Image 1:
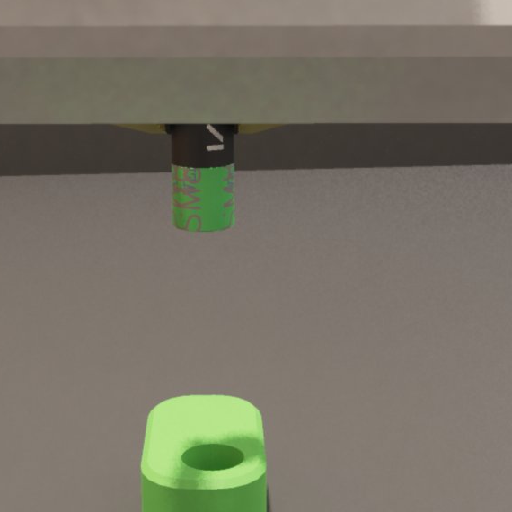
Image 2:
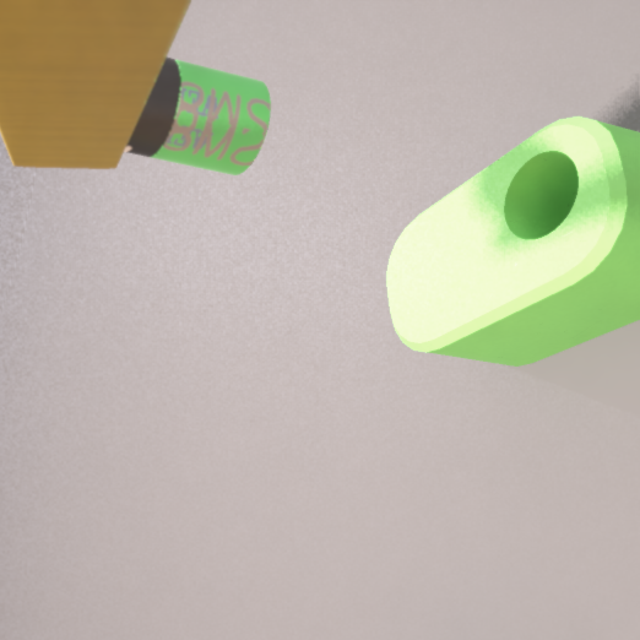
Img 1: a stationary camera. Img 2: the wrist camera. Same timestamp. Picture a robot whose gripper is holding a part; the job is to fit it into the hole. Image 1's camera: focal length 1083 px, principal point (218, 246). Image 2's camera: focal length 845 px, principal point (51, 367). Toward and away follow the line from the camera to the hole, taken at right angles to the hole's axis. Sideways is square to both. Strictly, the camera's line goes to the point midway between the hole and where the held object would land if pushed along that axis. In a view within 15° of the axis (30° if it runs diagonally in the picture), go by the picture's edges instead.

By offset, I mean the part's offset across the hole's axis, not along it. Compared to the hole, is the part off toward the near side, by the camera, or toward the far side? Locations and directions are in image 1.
Toward the near side, 2 mm.
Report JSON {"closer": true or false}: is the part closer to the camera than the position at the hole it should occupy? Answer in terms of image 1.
{"closer": true}
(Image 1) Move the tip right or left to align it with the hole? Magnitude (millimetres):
Right, 2 mm
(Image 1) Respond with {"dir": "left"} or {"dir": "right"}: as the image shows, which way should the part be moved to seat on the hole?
{"dir": "right"}
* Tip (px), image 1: (203, 225)
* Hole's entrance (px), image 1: (212, 456)
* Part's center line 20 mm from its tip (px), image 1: (202, 139)
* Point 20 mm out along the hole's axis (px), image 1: (212, 380)
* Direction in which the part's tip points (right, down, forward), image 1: [0.01, 0.97, 0.24]
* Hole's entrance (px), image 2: (539, 195)
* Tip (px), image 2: (247, 128)
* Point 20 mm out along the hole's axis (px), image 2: (445, 173)
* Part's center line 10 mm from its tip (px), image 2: (188, 115)
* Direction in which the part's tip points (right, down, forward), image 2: [0.95, 0.13, 0.28]
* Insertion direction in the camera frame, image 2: [0.95, 0.13, 0.28]
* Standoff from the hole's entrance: 59 mm
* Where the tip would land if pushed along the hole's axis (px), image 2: (550, 199)
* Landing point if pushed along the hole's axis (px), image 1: (205, 460)
